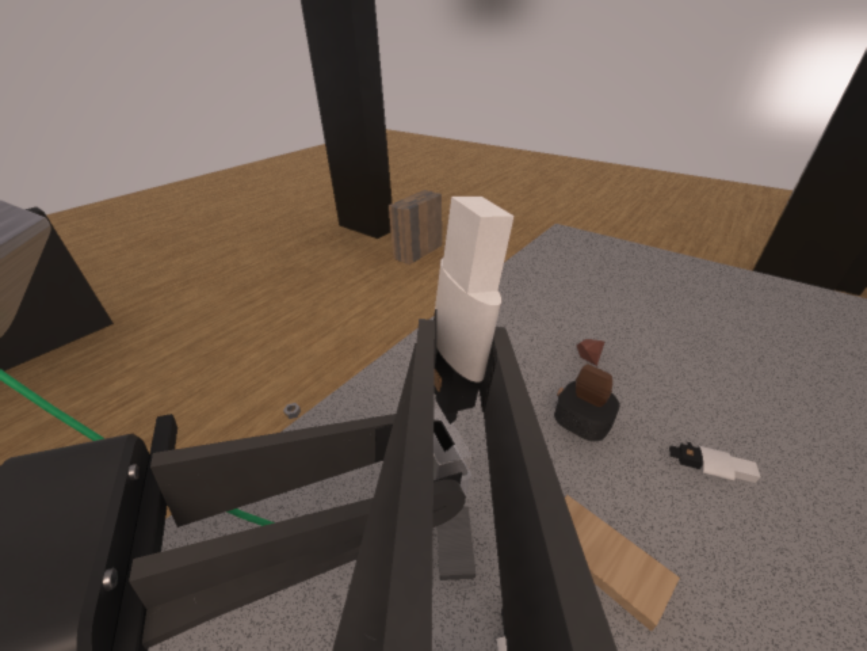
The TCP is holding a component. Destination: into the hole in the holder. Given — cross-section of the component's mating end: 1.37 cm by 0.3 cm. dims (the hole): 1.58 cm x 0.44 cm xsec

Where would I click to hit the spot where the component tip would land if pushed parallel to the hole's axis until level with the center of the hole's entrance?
[441, 433]

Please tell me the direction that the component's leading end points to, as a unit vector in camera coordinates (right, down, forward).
[-0.11, 0.84, 0.53]

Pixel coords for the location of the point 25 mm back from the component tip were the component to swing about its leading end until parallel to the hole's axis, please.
[455, 356]

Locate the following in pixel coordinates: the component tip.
[446, 411]

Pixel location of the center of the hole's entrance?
[441, 433]

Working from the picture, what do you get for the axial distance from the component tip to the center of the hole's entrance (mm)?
12
